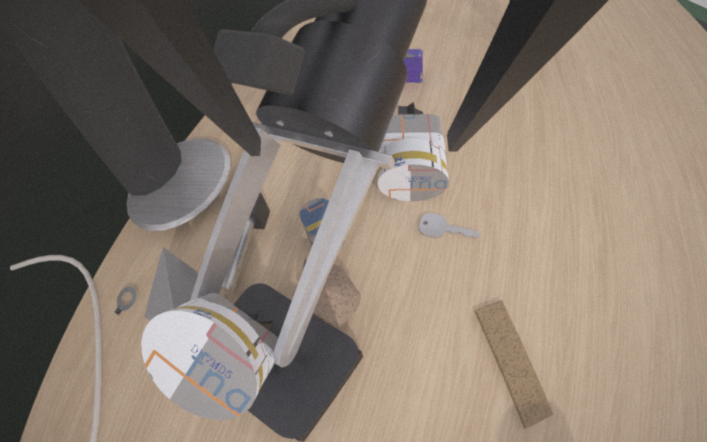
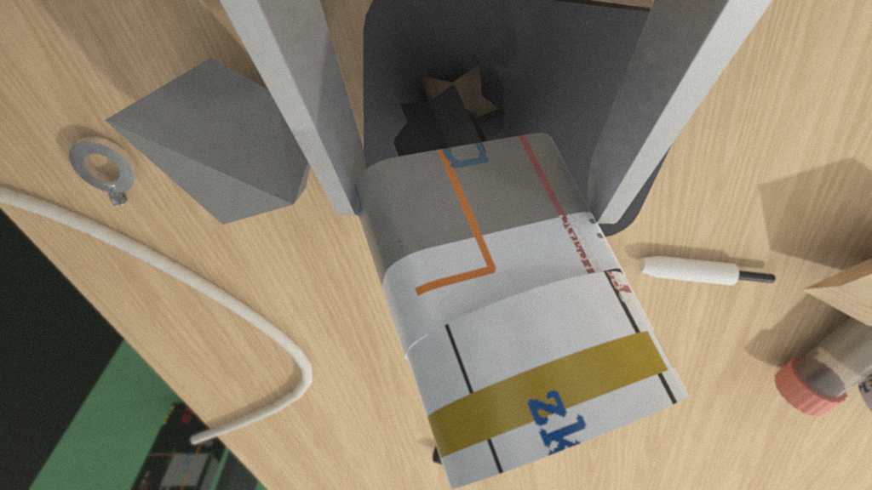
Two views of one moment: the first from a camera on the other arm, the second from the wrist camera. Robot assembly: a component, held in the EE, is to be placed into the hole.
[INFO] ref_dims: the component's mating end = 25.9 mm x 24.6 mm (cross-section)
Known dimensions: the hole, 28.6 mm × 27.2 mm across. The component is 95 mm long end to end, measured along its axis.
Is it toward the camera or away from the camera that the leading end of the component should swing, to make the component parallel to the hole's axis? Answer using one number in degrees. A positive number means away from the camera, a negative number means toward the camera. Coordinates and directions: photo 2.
23
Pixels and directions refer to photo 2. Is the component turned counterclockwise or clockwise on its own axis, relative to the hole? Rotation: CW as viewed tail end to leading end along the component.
clockwise
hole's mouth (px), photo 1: (255, 333)
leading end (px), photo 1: (244, 324)
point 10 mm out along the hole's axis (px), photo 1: (250, 328)
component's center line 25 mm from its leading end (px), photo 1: (235, 332)
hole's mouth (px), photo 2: (457, 108)
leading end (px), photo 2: (431, 116)
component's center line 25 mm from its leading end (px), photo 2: (461, 186)
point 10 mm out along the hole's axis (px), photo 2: (456, 124)
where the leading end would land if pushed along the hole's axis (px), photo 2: (432, 106)
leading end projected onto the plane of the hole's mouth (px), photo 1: (247, 327)
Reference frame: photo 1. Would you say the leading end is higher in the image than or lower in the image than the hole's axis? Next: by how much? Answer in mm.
3.9 mm higher
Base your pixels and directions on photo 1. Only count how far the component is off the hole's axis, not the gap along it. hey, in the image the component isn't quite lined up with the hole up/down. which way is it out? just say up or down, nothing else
up
